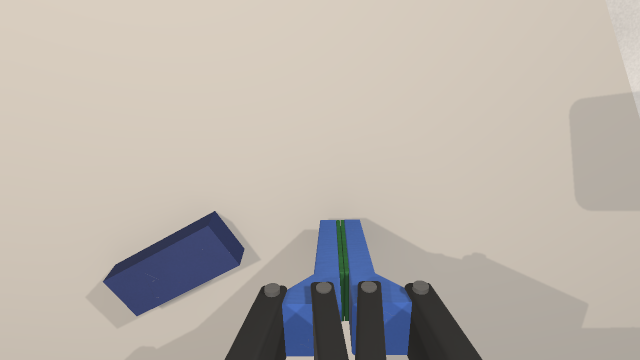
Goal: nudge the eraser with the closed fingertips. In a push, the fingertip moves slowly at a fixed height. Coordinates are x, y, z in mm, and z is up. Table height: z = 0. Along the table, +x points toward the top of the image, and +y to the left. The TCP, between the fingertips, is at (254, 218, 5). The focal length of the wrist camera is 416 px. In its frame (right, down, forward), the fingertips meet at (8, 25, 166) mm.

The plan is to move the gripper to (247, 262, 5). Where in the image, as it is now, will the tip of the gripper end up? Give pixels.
(232, 256)

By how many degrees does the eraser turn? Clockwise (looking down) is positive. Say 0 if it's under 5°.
0

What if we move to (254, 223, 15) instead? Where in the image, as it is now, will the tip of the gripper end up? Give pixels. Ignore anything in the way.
(327, 256)

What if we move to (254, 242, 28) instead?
(272, 278)
